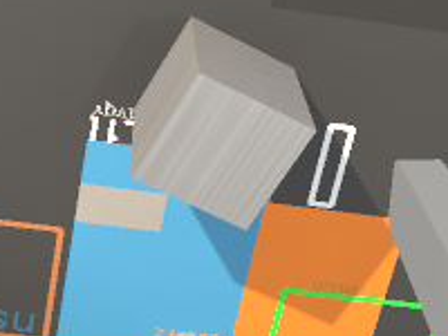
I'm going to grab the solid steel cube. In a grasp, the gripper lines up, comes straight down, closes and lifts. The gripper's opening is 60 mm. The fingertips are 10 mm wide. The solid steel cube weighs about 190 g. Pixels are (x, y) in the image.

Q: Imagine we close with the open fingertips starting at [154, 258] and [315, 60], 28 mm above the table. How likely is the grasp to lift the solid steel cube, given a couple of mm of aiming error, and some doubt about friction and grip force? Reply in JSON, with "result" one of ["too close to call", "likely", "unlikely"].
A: {"result": "too close to call"}
